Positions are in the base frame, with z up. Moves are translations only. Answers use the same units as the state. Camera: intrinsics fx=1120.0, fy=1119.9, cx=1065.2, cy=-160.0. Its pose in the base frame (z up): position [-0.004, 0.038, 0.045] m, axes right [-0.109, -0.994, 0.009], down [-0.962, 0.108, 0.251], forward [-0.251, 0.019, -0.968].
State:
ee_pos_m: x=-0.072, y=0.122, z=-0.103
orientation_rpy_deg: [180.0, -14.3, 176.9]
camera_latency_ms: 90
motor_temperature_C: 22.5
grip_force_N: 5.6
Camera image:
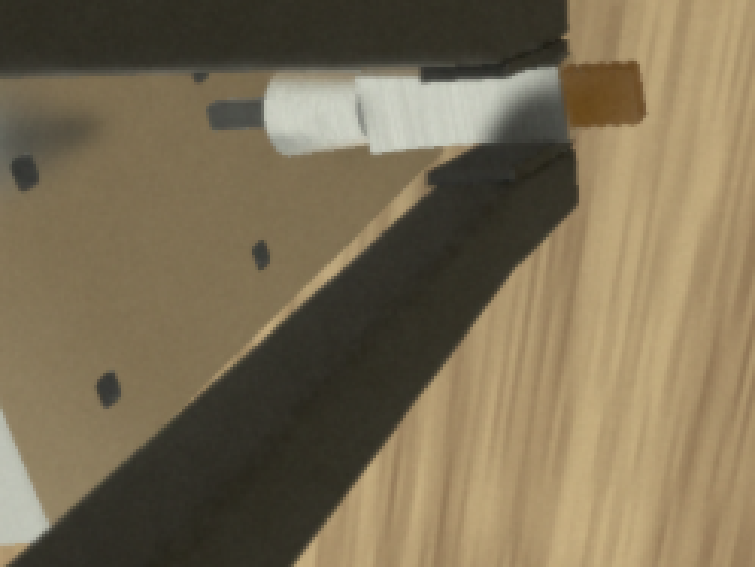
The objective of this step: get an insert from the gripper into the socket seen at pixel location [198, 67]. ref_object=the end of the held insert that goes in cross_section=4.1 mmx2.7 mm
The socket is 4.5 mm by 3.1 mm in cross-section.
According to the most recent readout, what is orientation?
[180.0, -14.3, 176.9]
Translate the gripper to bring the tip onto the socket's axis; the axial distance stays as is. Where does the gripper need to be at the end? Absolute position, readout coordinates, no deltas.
x=-0.069, y=0.122, z=-0.113
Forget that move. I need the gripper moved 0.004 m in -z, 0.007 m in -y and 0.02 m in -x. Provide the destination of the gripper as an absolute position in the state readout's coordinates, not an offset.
x=-0.092, y=0.115, z=-0.107
